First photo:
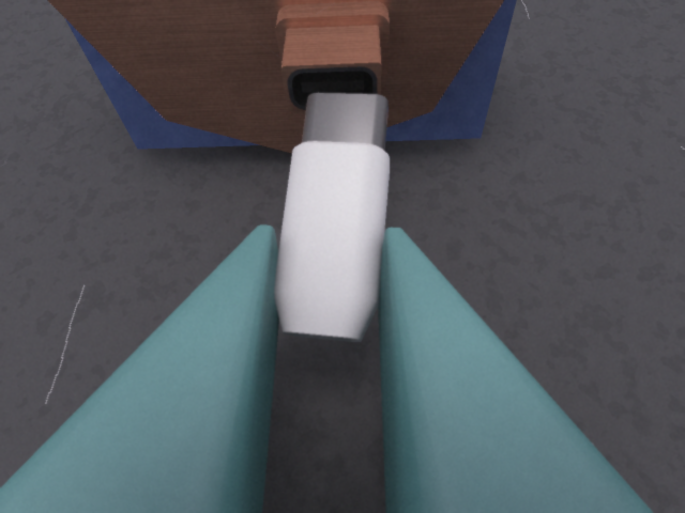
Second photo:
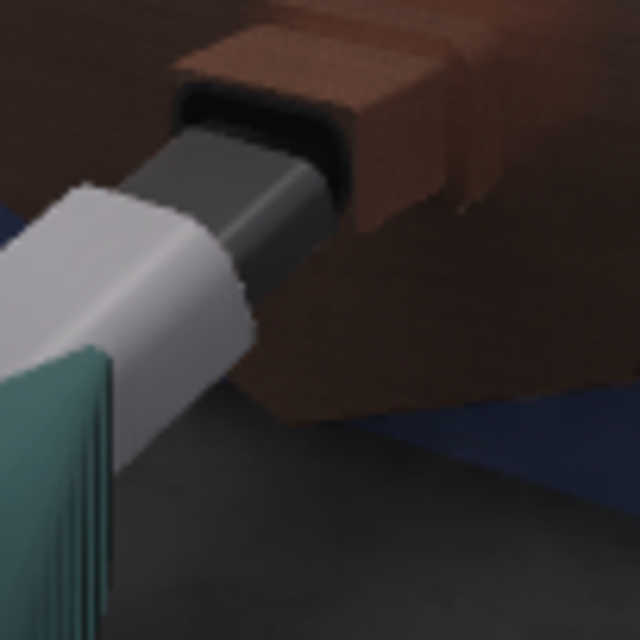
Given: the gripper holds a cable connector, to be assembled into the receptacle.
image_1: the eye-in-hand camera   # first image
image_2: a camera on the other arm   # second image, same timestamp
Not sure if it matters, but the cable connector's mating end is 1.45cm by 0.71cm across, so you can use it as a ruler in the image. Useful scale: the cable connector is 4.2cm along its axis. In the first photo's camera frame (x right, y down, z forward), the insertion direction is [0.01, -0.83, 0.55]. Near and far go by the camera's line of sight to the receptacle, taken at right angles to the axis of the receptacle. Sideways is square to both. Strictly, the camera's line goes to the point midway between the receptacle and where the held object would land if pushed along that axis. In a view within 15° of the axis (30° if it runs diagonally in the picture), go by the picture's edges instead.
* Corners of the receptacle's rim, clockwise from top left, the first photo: (290, 73), (372, 70), (372, 104), (295, 107)
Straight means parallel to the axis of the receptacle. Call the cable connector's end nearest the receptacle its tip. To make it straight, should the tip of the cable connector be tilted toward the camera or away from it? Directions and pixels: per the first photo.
The tip should be tilted 19° away from the camera.
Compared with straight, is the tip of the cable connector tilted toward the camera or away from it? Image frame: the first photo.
The tip is tilted 19° toward the camera.
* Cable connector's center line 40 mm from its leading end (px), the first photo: (323, 324)
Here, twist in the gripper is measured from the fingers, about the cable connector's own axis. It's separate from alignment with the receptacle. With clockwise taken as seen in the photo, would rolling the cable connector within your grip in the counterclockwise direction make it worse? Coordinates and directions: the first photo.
Yes
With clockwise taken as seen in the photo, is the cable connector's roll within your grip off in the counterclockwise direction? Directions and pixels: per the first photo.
Yes
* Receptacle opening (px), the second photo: (259, 149)
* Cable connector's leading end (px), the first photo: (348, 104)
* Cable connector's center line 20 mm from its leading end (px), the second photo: (78, 341)
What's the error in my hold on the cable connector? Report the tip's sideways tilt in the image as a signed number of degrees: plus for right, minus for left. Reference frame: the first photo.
5°
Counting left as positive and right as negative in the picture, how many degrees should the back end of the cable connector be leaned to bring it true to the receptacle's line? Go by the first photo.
-5°
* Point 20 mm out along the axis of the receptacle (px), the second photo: (89, 235)
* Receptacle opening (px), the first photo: (332, 89)
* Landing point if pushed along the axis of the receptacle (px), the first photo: (348, 91)
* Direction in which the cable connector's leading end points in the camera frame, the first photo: [0.10, -0.96, 0.24]
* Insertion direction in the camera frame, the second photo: [0.68, -0.27, 0.68]
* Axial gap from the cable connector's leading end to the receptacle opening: 0.37 cm
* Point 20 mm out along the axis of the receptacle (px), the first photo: (330, 168)
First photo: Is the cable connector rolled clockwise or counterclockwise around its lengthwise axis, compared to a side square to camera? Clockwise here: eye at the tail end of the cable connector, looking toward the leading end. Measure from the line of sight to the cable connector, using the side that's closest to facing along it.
Counterclockwise
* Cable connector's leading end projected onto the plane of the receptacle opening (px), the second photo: (290, 164)
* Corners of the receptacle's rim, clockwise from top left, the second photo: (179, 85), (340, 122), (341, 216), (182, 175)
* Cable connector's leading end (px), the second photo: (261, 179)
